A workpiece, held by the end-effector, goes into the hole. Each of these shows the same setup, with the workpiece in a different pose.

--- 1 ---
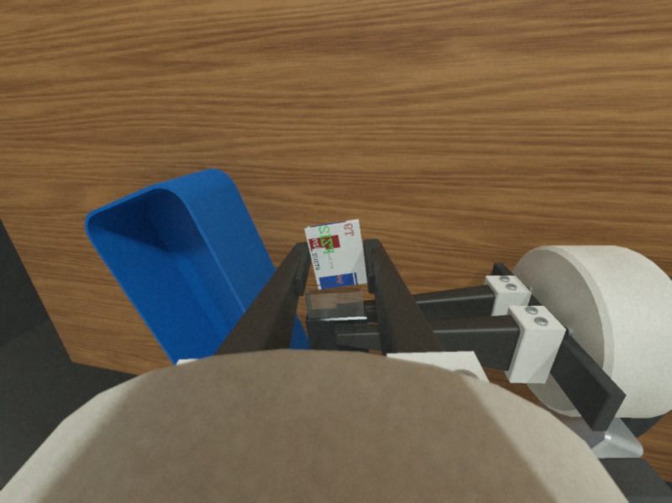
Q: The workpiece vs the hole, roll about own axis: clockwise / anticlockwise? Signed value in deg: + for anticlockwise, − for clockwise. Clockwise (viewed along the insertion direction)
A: 1
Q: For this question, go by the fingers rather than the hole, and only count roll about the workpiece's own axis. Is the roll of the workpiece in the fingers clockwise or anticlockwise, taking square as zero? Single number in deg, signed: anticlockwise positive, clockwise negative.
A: 0
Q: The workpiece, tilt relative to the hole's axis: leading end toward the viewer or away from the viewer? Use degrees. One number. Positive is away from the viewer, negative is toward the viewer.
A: -1
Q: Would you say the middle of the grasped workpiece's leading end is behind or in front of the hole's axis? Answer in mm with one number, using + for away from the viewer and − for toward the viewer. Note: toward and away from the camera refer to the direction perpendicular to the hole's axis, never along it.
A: -6
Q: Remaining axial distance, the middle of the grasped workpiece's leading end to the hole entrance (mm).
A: 6 mm

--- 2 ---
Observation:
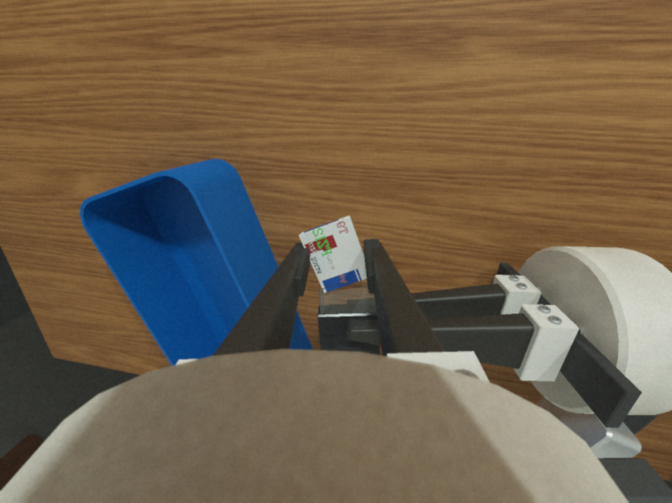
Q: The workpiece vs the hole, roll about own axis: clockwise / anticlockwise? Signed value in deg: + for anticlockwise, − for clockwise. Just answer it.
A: 4
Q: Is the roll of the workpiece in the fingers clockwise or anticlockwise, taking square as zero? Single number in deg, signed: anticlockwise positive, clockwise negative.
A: 5
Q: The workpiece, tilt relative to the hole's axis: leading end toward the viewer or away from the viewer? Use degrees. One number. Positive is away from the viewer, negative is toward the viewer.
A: -1
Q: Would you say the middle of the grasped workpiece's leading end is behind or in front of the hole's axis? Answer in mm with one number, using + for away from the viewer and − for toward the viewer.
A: -4
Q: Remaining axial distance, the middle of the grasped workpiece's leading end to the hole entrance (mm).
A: 4 mm
